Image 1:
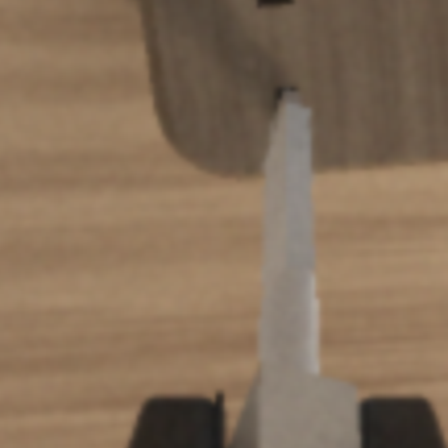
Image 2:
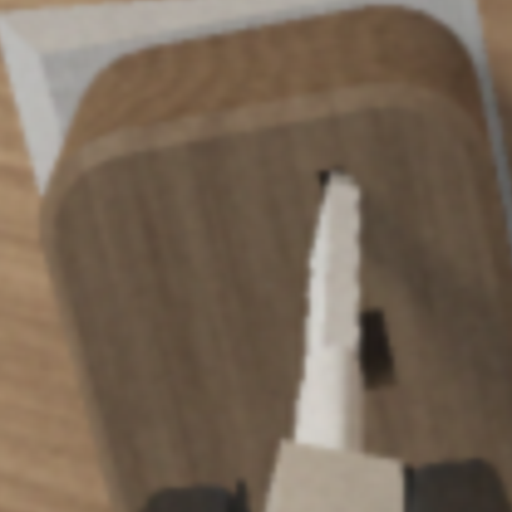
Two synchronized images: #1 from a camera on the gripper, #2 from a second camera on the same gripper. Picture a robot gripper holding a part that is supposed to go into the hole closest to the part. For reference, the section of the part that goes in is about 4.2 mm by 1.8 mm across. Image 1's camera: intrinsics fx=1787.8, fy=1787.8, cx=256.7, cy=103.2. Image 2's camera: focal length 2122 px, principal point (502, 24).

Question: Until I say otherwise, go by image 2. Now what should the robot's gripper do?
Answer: Roll the part 24° anticlockwise, as seen from its tail end. Then slide it straight in.
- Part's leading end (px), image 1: (286, 107)
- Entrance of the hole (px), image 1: (287, 107)
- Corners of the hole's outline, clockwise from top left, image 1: (274, 88), (295, 86), (300, 126), (279, 128)
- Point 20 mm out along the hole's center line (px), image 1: (287, 201)
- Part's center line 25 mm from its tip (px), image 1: (287, 227)
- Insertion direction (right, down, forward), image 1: [0.01, -0.43, 0.90]
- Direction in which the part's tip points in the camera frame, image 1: [0.01, -0.43, 0.90]
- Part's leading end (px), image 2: (336, 195)
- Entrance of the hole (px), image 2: (335, 193)
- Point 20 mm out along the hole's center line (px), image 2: (332, 288)
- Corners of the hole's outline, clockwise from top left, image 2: (317, 172), (342, 167), (353, 215), (328, 220)
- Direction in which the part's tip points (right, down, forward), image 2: [-0.06, -0.29, 0.95]
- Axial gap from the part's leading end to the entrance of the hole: 0.2 mm
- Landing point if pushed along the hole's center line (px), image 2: (336, 194)
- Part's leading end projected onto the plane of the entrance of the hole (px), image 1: (286, 107)
